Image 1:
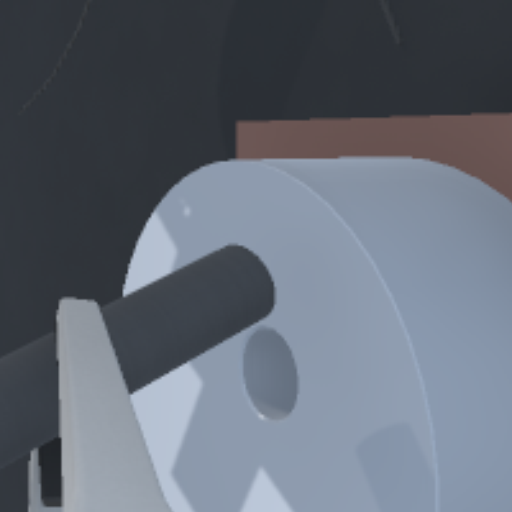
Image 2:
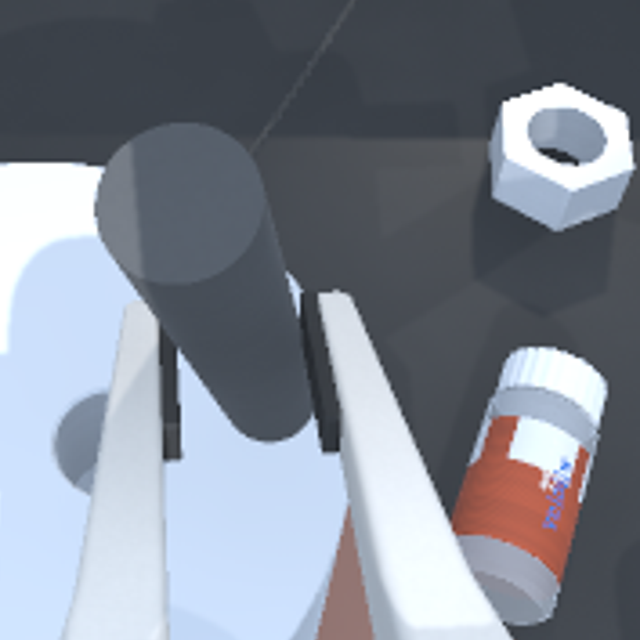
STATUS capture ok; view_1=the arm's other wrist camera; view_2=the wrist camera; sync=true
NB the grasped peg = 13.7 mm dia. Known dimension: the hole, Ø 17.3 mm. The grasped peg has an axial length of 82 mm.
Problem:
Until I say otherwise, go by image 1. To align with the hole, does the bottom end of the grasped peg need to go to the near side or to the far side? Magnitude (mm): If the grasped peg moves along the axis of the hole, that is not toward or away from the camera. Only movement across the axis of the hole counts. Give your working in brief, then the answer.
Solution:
Image 1: tip at (243, 282), hole at (266, 374)
Image 2: tip at (269, 393), hole at (111, 440)
Let g be the gap along the axis, d the offset away from image 1's camera, and s the offset downward in image 1
s ≈ -16.6 mm
In image 1 it looks 1.3 mm out along the axis: 0.82 g + 0.57 d + 0.03 s = 1.3
In image 2 it looks 23.0 mm across the axis (right is positive): -0.6 d - 0.8 s = 23.0
Solving: g = 13.5 mm, d = -16.2 mm
Final answer: 16.2 mm to the far side
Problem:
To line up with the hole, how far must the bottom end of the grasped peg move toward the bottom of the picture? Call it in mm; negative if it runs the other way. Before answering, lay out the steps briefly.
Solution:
Tip at (243, 282), hole at (266, 374)
Gap along the axis ≈ 13.7 mm
Pushed straight in, it lands at (309, 277)
Its miss has a component of 92.2 px toward the top of the picture
Scale that way ≈ 5.56 px/mm
Offset = 92.2 / 5.56 = 16.6 mm
Final answer: 16.6
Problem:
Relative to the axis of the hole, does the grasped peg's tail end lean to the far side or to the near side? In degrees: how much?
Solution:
7° to the near side
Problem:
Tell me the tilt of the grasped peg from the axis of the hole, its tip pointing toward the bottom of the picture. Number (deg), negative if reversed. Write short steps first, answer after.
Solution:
Tip at (243, 282)
30 mm back along its center line: (108, 354)
If it were straight, that would be at (82, 294)
The difference has a component of 62.5 px toward the bottom of the picture
At about 6.5 px/mm, that's 62.5 / 6.5 = 9.6 mm
Its tail end leans asin(9.6 / 30) = 19° that way, so its tip points toward the top of the picture
Final answer: -19
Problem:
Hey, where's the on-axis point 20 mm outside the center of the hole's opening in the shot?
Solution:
(174, 385)
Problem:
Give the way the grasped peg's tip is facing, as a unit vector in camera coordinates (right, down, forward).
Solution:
[0.80, -0.34, 0.49]
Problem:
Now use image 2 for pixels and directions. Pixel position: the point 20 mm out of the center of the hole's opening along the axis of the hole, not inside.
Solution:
(104, 374)
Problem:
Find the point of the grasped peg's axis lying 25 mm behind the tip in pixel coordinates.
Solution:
(251, 356)
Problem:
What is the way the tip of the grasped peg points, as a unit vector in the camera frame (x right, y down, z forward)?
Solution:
[0.14, 0.38, 0.91]
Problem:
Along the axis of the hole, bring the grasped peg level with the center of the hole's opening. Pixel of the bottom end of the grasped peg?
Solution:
(265, 437)
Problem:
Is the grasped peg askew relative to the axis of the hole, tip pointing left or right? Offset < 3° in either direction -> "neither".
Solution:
Right
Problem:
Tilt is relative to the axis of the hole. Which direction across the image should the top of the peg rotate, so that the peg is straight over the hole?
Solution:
Right
